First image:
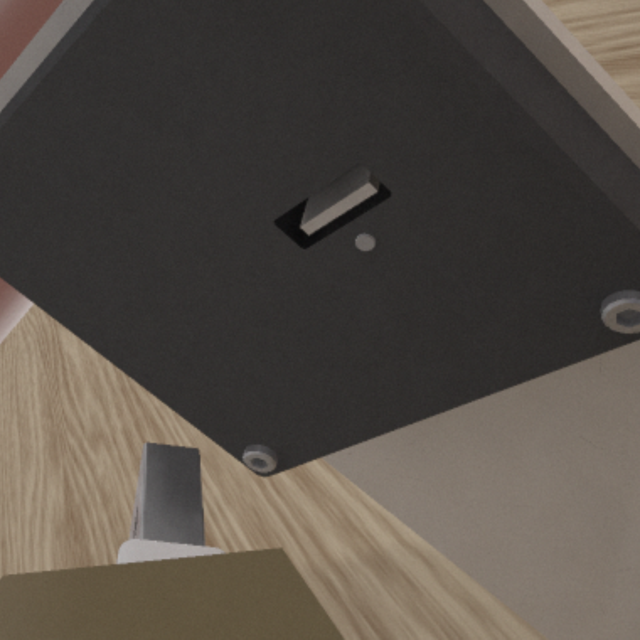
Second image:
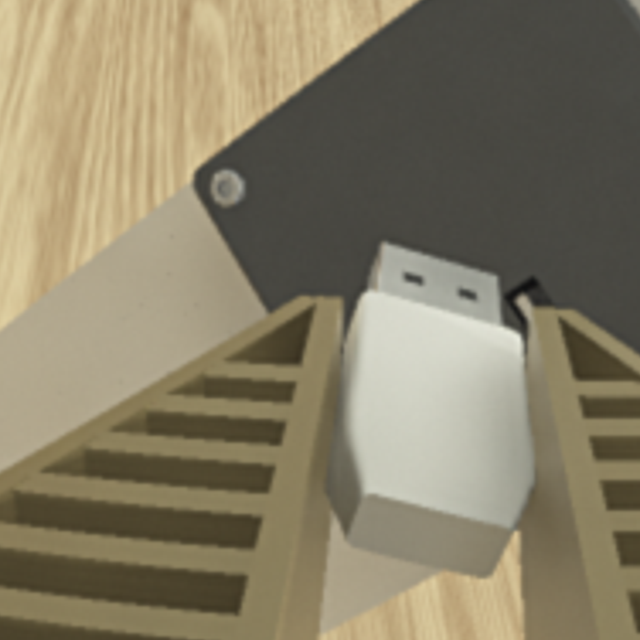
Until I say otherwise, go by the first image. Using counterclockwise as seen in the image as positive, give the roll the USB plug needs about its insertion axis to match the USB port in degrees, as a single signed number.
-34
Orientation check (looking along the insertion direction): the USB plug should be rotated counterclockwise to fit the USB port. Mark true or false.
False
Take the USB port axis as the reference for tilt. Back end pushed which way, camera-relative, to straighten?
Away from the camera.
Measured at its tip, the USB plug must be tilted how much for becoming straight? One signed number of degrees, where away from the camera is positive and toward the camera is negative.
-24°
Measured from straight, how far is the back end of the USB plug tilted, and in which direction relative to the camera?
24°, toward the camera
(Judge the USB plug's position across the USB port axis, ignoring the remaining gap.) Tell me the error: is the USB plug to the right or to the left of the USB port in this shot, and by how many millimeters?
To the left, 6.8 millimeters
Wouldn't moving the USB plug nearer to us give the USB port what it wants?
Yes
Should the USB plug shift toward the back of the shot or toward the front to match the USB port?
Toward the front
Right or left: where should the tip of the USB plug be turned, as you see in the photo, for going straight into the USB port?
right
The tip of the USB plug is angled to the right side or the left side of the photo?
It is angled to the left side.
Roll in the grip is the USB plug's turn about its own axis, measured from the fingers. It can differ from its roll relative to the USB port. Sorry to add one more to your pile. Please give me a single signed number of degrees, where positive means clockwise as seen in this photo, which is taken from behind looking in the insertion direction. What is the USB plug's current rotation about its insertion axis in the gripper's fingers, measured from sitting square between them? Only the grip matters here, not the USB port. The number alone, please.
15
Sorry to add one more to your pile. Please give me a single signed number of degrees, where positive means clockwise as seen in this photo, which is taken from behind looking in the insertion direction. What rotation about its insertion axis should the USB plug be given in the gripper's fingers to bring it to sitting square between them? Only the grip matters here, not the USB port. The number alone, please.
-15
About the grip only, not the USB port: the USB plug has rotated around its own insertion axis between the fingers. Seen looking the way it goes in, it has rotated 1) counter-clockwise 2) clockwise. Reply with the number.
2
